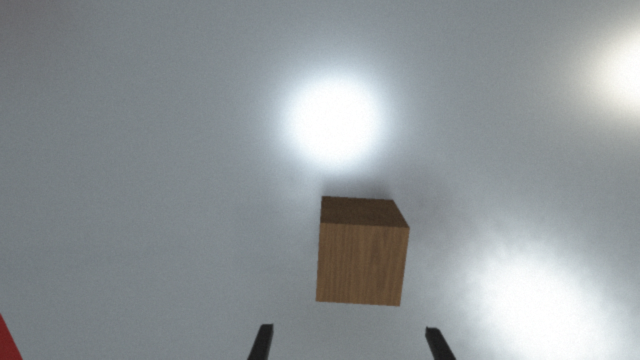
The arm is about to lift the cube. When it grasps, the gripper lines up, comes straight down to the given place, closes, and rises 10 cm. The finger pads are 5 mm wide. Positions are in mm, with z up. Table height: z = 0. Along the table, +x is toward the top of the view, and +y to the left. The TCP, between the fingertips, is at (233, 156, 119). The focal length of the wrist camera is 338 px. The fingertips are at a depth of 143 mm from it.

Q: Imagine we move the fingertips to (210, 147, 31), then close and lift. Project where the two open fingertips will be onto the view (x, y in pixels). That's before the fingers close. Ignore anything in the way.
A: (307, 270) and (400, 272)

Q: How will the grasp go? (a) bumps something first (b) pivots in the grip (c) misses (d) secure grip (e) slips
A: d

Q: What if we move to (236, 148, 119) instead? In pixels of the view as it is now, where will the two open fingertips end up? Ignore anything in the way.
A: (291, 321) and (444, 324)

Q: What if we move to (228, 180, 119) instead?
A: (218, 337) and (367, 341)

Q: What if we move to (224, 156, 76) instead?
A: (286, 288) and (402, 291)
